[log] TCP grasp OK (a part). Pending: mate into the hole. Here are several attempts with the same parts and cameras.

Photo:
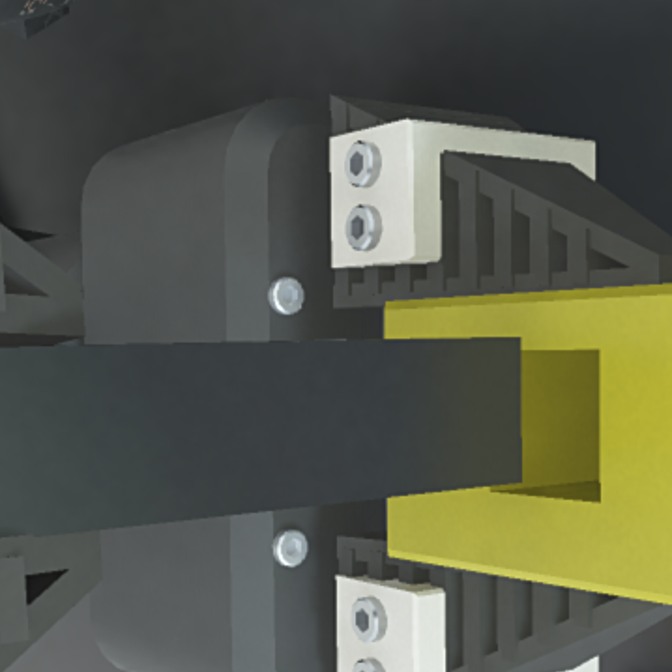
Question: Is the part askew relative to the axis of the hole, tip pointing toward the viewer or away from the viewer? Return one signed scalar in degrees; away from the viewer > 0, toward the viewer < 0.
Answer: -2

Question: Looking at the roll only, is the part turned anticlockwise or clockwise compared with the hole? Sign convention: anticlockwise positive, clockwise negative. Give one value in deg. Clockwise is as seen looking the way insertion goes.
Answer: -1

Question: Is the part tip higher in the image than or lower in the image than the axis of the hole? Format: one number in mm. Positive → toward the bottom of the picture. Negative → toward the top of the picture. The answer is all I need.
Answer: -2

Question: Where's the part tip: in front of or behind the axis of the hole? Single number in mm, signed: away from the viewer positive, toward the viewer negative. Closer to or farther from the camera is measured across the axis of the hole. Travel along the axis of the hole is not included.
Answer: 4
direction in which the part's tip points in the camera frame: [0.81, -0.05, 0.59]

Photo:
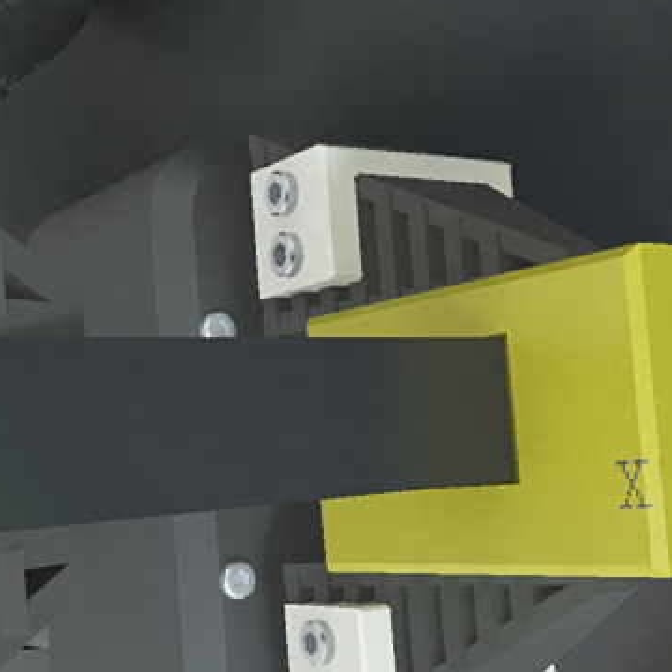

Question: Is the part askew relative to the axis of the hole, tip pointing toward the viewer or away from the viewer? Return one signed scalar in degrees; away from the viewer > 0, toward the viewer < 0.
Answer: 0

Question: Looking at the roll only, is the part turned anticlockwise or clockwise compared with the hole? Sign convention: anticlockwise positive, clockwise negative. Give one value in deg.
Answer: 0

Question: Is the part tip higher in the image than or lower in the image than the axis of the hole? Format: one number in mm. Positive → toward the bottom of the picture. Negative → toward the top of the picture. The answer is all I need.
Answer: 0

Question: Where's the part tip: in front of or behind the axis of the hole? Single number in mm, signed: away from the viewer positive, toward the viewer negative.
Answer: 0
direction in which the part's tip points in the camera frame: [0.78, -0.03, 0.62]

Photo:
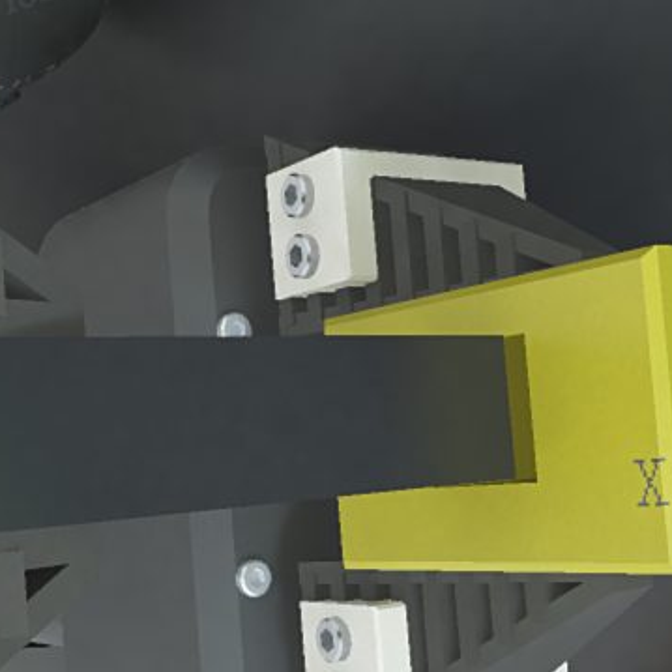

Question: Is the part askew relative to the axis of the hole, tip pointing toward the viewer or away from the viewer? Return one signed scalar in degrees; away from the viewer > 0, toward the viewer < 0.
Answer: 0

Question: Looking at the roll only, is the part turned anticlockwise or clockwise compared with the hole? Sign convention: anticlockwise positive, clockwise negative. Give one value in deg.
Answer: 0

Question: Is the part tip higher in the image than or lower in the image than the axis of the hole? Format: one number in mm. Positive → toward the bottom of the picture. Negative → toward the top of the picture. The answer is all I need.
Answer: 0

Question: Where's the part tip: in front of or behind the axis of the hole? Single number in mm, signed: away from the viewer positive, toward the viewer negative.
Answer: 0
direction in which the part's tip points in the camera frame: [0.78, -0.04, 0.62]

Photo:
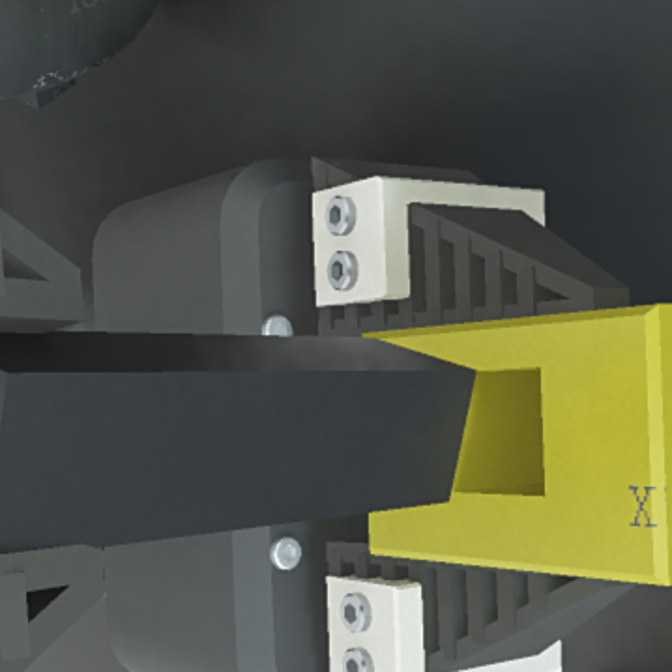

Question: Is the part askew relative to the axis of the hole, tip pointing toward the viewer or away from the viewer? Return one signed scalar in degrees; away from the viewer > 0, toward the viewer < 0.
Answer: 9

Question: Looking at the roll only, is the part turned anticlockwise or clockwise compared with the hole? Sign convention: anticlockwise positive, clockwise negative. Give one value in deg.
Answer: -17

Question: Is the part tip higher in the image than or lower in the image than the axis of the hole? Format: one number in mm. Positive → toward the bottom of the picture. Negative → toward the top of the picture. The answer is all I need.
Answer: -2

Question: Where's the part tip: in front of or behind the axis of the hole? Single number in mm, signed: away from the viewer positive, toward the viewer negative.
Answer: -7
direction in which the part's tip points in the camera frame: [0.68, -0.03, 0.73]

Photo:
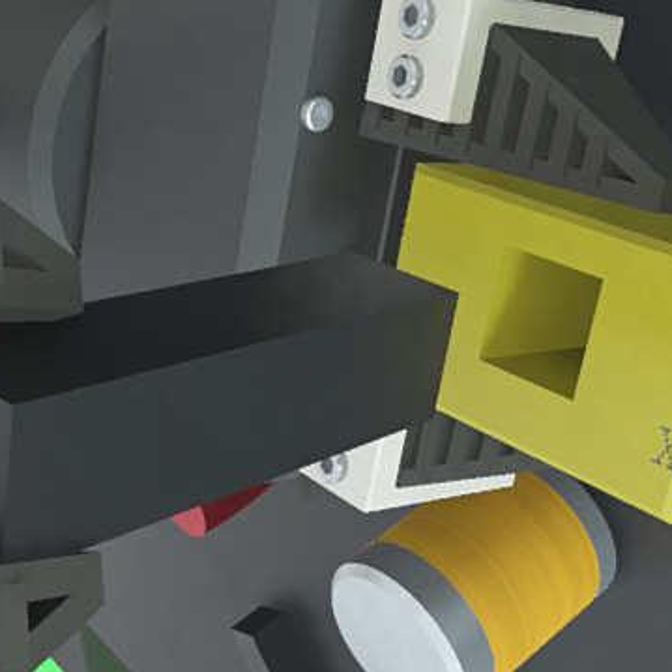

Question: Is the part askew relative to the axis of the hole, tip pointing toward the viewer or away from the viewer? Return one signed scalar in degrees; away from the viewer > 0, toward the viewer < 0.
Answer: 6

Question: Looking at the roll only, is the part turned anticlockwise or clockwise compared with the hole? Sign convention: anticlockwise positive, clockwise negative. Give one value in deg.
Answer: -2

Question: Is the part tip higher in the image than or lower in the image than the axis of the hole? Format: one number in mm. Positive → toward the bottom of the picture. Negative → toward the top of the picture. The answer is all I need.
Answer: 0

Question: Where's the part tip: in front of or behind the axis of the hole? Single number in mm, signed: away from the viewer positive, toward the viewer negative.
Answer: 0
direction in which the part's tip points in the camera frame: [0.64, -0.21, 0.74]

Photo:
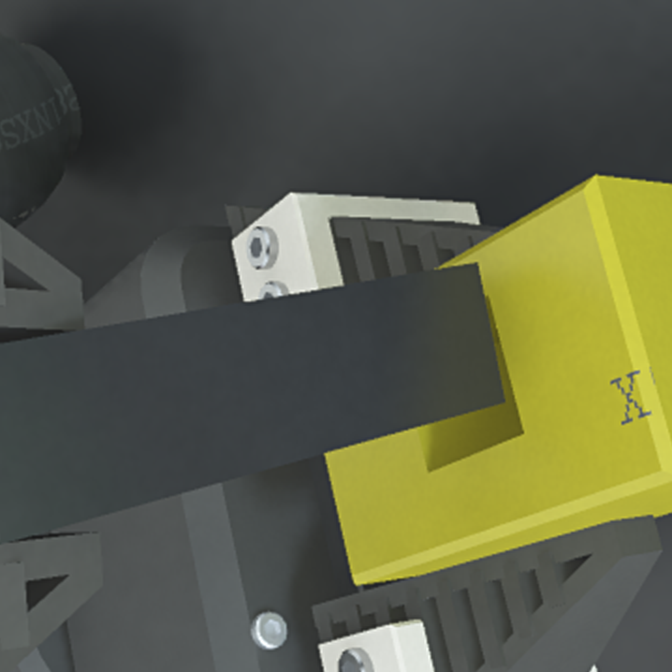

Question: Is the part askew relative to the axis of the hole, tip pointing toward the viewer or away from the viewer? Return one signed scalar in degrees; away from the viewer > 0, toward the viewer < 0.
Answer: 2

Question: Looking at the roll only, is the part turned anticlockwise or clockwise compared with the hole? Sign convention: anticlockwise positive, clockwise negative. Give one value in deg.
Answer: -13

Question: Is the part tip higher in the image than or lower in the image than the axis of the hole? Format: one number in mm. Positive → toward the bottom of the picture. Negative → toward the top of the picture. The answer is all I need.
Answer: -5

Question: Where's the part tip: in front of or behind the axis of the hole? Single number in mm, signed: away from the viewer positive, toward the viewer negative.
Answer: -2
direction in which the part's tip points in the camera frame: [0.75, -0.19, 0.64]

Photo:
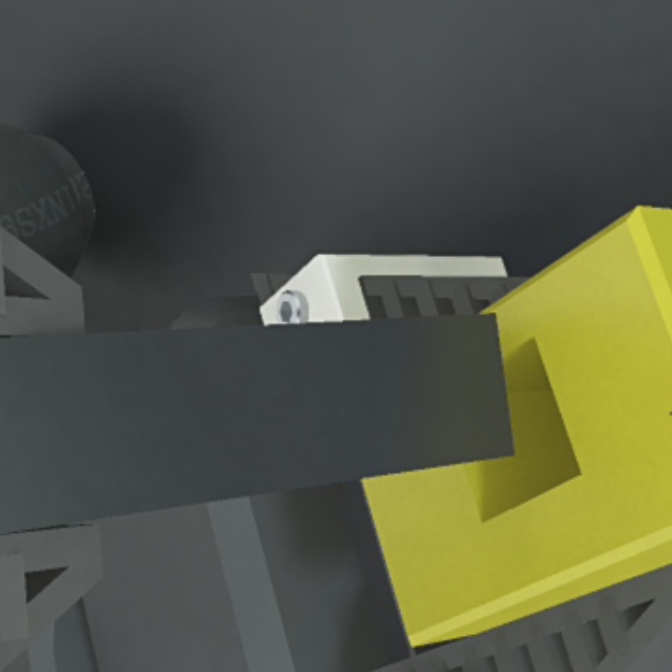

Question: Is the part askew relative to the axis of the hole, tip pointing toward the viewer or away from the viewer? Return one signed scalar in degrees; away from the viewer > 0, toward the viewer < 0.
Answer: 0

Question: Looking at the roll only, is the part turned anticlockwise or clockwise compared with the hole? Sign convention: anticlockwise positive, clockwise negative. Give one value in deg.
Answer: -17

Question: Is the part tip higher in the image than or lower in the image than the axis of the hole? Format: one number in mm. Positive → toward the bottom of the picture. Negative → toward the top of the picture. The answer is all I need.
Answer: -4

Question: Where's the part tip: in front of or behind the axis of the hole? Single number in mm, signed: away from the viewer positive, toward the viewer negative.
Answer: 2
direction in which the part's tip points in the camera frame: [0.78, -0.08, 0.63]

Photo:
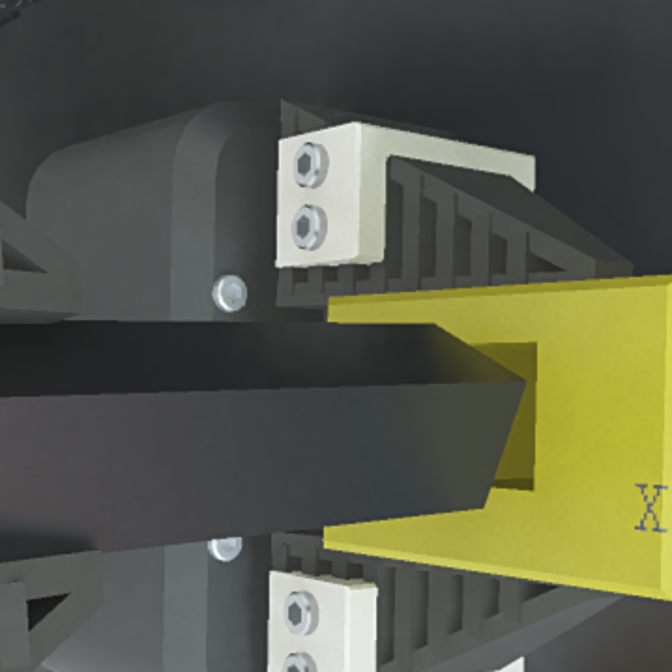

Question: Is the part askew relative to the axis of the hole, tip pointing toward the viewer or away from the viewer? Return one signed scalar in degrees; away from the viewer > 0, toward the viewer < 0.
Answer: -3

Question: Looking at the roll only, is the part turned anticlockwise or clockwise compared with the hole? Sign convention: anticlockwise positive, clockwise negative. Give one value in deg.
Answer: -25

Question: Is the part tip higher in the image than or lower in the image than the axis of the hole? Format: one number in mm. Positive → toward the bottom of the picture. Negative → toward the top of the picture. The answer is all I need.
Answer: 0

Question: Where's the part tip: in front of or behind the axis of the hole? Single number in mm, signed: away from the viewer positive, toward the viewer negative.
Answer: 0
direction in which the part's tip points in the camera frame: [0.78, -0.03, 0.62]
